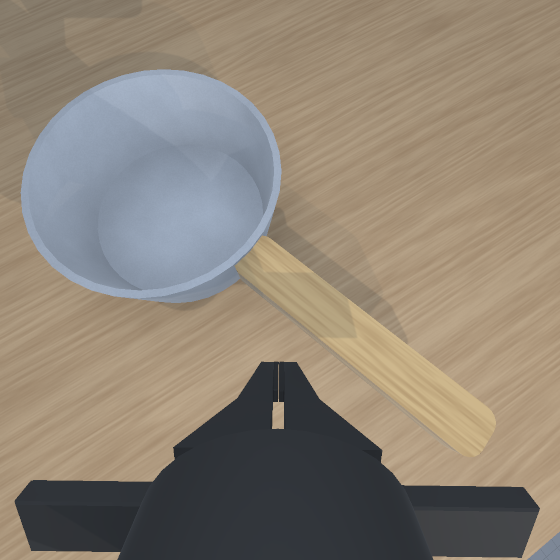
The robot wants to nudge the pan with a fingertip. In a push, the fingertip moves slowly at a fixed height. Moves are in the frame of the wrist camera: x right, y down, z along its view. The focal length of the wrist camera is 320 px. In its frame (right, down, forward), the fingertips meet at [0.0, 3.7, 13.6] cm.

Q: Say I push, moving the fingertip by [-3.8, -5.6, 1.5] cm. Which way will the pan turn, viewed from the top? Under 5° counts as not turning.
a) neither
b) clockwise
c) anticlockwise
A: a

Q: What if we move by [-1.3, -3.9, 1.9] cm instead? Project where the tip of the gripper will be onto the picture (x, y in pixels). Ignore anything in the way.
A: [251, 275]

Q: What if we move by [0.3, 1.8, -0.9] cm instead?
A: [285, 419]

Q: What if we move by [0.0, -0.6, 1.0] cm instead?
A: [279, 347]

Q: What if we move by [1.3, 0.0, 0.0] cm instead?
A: [309, 366]

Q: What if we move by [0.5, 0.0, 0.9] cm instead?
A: [290, 361]

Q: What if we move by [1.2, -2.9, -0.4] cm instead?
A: [309, 297]

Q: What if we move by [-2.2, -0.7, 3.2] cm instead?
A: [236, 336]
